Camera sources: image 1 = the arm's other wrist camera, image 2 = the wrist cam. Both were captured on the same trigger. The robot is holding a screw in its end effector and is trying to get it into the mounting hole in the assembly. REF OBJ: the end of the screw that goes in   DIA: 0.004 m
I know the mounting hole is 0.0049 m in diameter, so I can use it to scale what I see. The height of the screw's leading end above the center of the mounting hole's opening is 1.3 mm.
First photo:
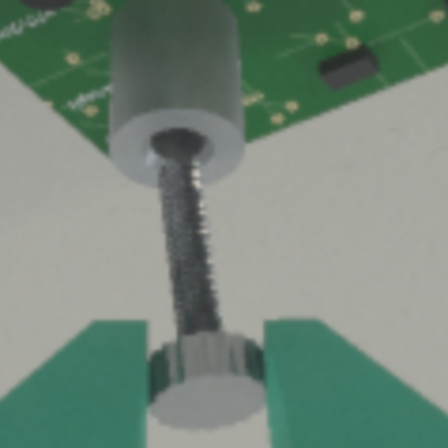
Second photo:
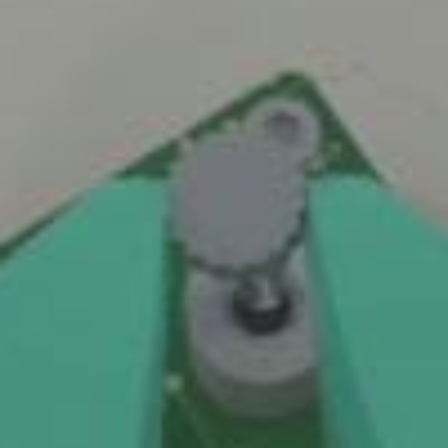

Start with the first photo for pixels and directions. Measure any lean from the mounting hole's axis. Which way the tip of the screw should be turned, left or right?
It should be turned to the right.

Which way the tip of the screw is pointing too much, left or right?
It points too much to the left.

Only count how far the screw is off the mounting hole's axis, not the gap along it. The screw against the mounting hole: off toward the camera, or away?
away

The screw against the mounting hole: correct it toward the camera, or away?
toward the camera

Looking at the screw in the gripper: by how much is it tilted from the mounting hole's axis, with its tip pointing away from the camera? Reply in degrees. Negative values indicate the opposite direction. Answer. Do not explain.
-0.4
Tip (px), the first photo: [178, 169]
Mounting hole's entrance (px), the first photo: [177, 150]
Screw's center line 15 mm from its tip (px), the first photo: [198, 316]
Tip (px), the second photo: [261, 285]
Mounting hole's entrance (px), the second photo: [262, 302]
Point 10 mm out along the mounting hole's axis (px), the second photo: [263, 268]
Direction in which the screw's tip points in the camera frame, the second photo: [0.08, 0.48, 0.87]
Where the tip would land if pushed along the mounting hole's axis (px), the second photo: [261, 289]
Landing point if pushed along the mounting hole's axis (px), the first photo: [178, 157]
